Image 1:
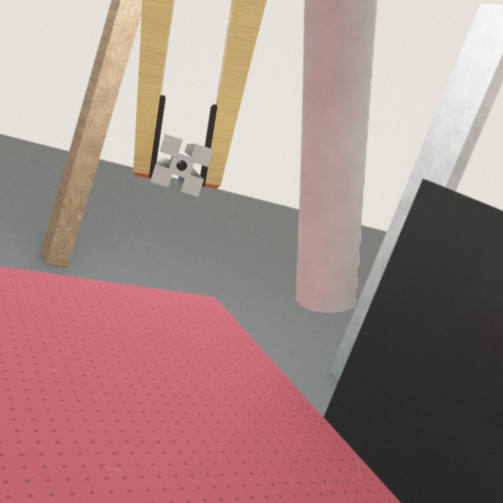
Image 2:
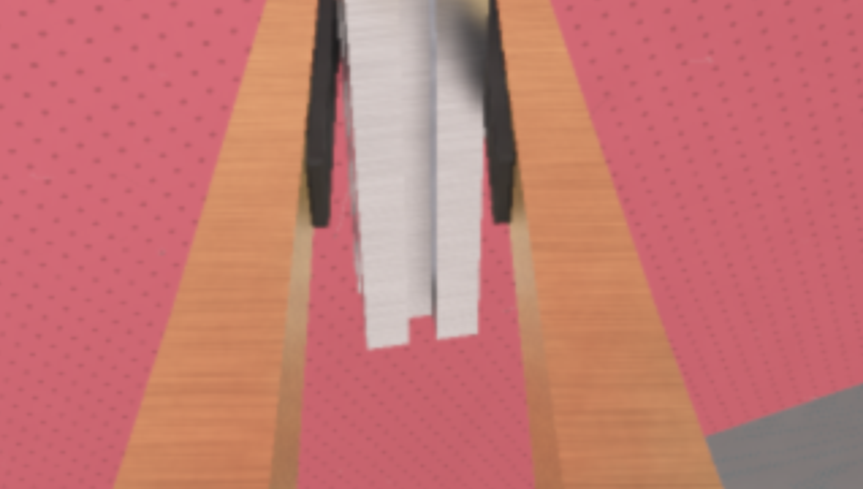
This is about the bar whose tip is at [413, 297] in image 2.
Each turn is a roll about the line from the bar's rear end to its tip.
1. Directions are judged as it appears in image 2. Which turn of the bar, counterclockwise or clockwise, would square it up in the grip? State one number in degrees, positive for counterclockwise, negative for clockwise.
-8.5

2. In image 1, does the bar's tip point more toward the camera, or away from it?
Toward

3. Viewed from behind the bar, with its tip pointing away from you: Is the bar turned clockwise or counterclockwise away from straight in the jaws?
Counterclockwise

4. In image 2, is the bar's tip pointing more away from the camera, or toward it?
Away

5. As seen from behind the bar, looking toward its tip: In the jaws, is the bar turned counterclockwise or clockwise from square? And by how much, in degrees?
Counterclockwise, 8.5°
